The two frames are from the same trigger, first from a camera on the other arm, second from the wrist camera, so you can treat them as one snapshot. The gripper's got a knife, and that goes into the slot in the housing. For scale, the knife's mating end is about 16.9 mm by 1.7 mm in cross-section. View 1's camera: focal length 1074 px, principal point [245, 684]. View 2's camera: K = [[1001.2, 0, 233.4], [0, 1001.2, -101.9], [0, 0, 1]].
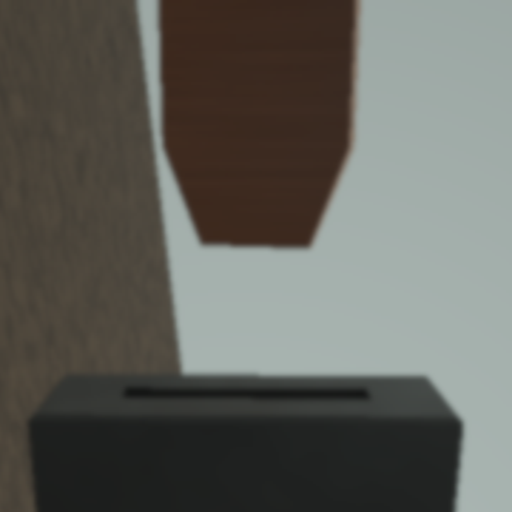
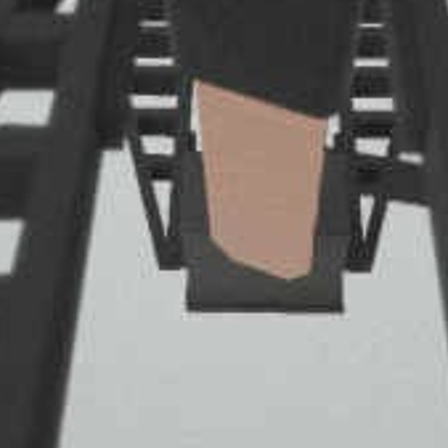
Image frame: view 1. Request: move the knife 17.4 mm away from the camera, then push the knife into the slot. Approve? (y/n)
No. That move goes the wrong way. Twist the knife 19° counterclockwise, as seen from its tail end. Shift the knife 17.4 mm towards the camera. Then push it straight in.
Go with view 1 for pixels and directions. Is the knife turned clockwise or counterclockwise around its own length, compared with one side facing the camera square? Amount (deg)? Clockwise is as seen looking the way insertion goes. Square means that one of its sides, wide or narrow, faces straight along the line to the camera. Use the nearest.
Clockwise, 19°
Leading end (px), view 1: [255, 247]
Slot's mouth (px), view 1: [246, 393]
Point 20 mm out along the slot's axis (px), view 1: [247, 103]
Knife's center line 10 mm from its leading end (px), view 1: [256, 120]
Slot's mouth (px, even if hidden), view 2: [265, 191]
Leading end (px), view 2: [261, 267]
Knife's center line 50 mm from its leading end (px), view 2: [261, 139]
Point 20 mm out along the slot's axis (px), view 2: [265, 145]
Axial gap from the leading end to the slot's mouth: 9.3 mm
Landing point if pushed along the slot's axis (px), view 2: [261, 285]
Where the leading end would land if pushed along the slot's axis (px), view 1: [254, 354]
